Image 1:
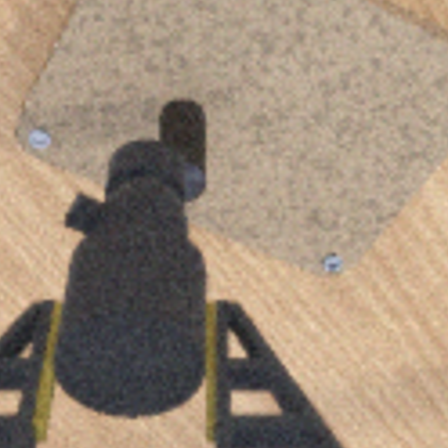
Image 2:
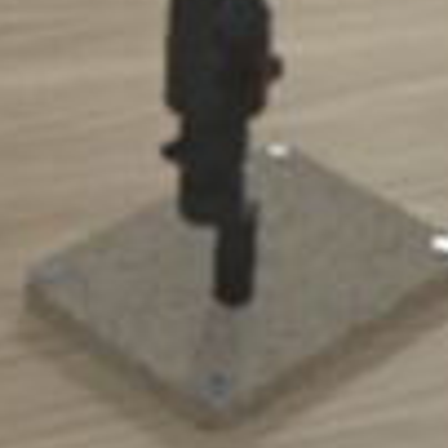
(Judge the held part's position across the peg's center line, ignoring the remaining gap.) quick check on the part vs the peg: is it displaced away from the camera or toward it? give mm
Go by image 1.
toward the camera, 4.0 mm

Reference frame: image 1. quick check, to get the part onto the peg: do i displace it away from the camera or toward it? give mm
away from the camera, 4.0 mm

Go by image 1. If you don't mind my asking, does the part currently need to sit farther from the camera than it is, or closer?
farther

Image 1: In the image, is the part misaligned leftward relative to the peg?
Yes
